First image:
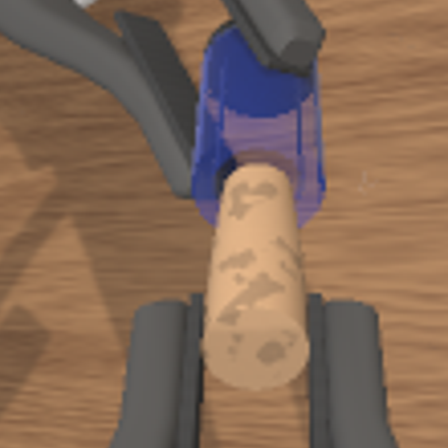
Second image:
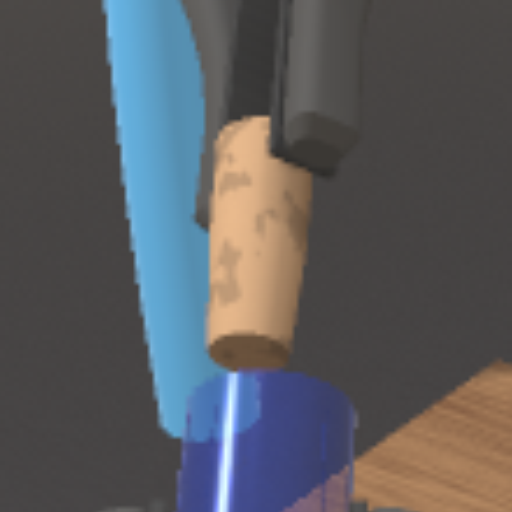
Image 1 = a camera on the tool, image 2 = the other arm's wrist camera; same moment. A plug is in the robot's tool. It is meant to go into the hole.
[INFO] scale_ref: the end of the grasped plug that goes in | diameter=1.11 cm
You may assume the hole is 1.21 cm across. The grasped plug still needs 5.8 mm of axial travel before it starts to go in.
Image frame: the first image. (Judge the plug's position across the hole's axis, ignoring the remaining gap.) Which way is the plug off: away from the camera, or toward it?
toward
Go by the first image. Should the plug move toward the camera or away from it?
away
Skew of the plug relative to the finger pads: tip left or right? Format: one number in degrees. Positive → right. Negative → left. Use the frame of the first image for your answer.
0
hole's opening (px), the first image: x=258, y=186
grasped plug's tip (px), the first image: x=258, y=192
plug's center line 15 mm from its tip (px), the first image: x=256, y=269
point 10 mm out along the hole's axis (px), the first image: x=257, y=233
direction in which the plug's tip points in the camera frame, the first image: [-0.01, -0.45, 0.90]
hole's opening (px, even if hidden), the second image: x=271, y=410
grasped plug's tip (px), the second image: x=248, y=354
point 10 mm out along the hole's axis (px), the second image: x=277, y=330
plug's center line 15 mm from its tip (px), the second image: x=258, y=239
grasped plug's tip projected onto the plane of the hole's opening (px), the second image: x=244, y=402
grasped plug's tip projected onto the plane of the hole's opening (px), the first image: x=258, y=166
